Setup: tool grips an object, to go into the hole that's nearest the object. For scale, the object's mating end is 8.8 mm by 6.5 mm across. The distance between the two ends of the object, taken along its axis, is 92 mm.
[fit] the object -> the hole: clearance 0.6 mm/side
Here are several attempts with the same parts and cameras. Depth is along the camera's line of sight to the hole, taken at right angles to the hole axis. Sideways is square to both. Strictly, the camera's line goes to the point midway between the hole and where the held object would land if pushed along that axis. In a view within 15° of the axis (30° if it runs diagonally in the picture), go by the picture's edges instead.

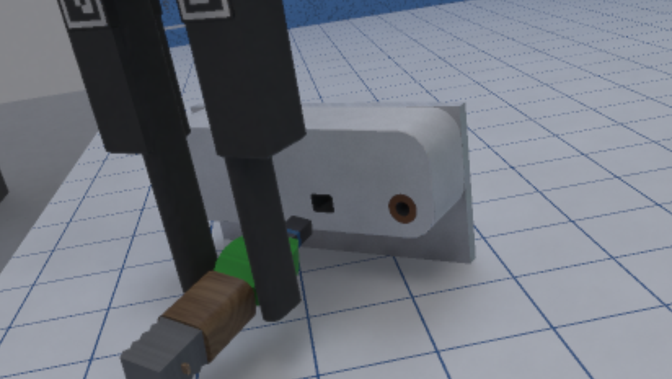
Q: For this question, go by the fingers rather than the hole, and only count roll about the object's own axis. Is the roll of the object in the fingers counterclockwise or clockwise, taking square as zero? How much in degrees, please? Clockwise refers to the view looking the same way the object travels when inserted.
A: 12° clockwise
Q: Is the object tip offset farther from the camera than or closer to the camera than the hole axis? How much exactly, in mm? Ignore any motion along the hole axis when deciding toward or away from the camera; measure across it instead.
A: 1.3 mm farther
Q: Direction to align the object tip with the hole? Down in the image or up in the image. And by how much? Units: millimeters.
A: 1.8 mm up
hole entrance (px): (322, 203)
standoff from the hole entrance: 15.4 mm

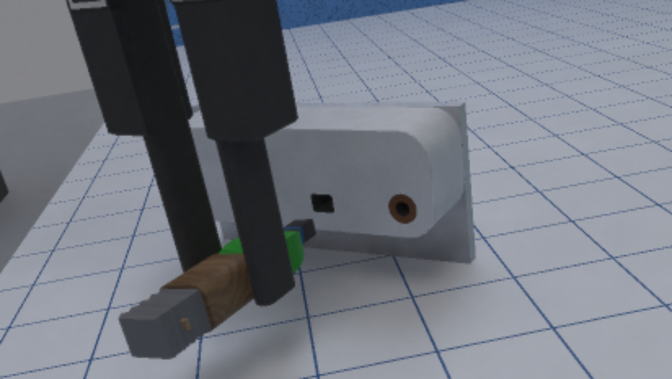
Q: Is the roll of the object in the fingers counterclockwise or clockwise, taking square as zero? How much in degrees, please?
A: 6° counterclockwise
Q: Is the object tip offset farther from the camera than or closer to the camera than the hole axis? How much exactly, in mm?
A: 3.9 mm farther
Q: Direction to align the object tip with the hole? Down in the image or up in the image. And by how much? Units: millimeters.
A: 3.3 mm up
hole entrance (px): (322, 203)
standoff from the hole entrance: 11.9 mm

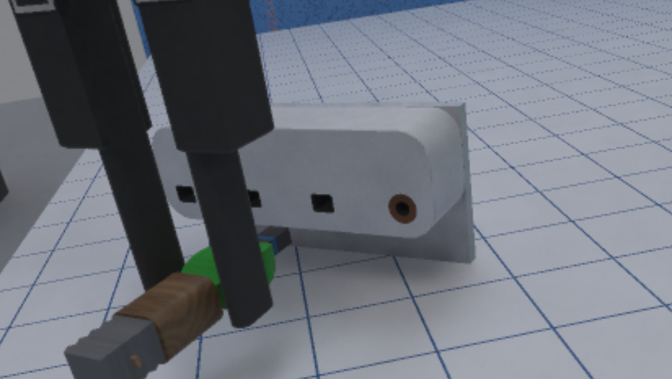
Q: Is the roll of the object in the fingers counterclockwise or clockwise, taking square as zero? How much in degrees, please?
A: 0°
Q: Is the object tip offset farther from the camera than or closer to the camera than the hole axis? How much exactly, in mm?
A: 0.0 mm
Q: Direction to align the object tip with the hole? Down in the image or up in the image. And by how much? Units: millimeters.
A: 0.0 mm
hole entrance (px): (322, 203)
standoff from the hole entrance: 29.4 mm

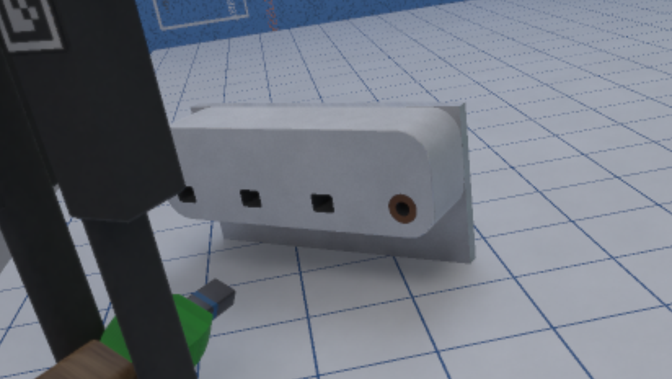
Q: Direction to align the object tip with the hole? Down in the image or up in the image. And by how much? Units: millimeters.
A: 3.9 mm up
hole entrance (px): (322, 203)
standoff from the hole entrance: 66.5 mm

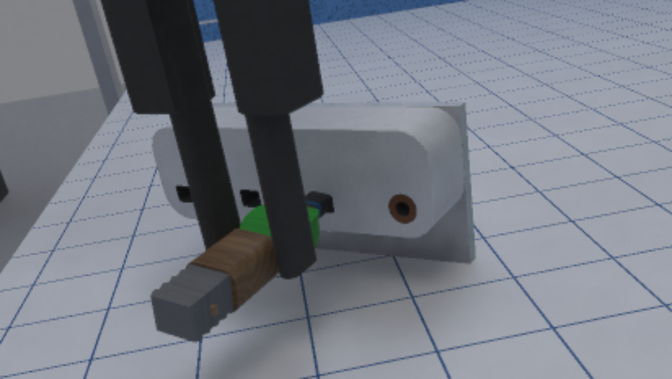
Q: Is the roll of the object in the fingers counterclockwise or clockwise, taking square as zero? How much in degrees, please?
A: 10° clockwise
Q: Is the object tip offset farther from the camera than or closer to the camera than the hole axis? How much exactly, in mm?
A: 0.8 mm closer
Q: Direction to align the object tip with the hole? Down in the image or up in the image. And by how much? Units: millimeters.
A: 1.4 mm down
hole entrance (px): (322, 203)
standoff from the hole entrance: 0.3 mm

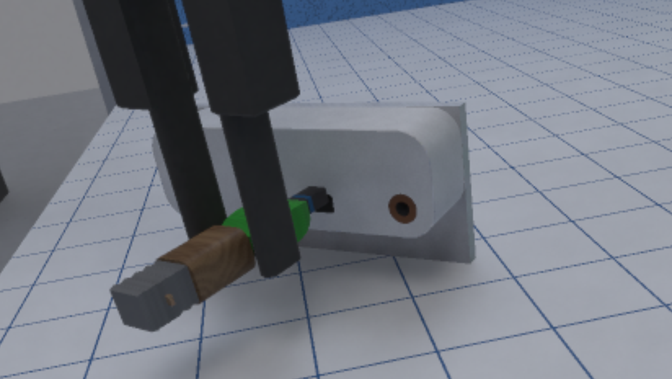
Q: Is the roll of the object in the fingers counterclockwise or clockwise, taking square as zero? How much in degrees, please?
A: 3° counterclockwise
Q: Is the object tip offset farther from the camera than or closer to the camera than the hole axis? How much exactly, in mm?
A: 2.2 mm closer
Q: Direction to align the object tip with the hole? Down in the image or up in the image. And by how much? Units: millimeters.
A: 3.7 mm down
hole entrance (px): (322, 203)
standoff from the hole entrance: 1.1 mm

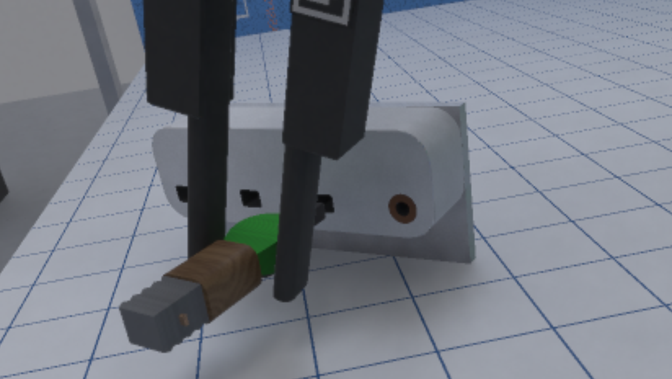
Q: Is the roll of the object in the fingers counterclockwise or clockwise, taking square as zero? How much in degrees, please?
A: 14° counterclockwise
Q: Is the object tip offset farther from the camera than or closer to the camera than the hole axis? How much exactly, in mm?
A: 1.6 mm closer
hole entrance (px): (322, 203)
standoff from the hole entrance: 7.3 mm

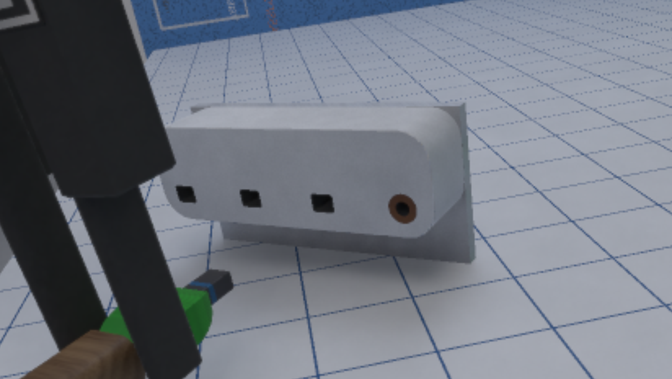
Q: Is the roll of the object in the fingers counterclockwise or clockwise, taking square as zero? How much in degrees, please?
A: 4° clockwise
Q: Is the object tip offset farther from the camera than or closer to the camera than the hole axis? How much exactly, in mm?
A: 0.5 mm farther
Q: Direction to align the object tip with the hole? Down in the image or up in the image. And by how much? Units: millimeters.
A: 0.1 mm up
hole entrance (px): (322, 203)
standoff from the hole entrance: 63.6 mm
